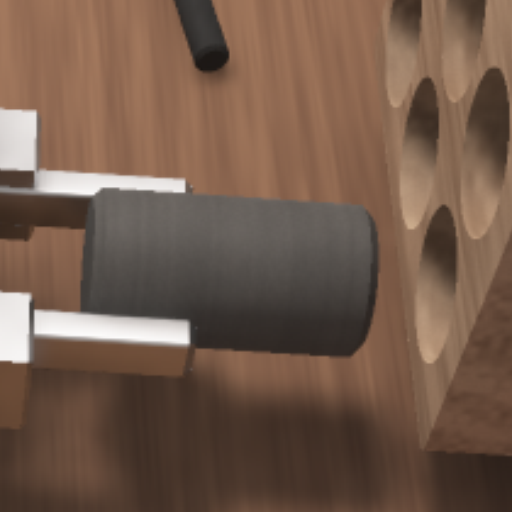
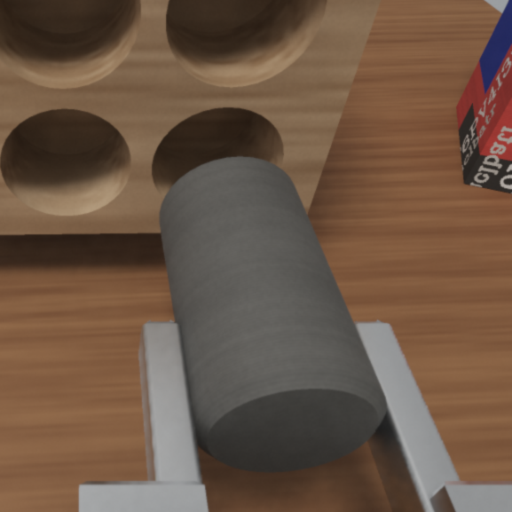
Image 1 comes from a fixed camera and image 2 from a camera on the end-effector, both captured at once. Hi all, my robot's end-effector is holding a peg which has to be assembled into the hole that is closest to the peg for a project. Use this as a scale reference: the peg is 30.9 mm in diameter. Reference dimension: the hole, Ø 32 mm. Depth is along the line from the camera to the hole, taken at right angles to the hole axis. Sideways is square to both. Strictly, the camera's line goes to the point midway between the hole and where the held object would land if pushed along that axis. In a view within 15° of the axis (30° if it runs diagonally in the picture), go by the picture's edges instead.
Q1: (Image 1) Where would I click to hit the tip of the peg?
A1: (363, 282)

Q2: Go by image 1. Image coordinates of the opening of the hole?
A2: (435, 284)

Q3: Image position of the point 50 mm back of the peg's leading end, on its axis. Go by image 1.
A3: (118, 266)

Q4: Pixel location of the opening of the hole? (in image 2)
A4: (217, 164)

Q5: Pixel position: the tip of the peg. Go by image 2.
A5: (225, 207)

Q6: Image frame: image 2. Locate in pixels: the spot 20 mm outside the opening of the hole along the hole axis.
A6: (232, 218)

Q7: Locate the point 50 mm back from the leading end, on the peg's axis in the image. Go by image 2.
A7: (280, 399)

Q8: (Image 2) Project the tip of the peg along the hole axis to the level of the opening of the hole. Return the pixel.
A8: (214, 168)

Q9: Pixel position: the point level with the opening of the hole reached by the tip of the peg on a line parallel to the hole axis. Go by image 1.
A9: (434, 286)

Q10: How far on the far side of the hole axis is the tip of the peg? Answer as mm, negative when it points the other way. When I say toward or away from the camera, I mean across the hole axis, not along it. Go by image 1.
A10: 1.1

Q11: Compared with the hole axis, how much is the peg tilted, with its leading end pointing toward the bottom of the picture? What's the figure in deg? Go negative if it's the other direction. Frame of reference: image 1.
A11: 0

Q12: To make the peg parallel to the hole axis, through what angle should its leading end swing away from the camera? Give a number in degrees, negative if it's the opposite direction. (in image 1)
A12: 0
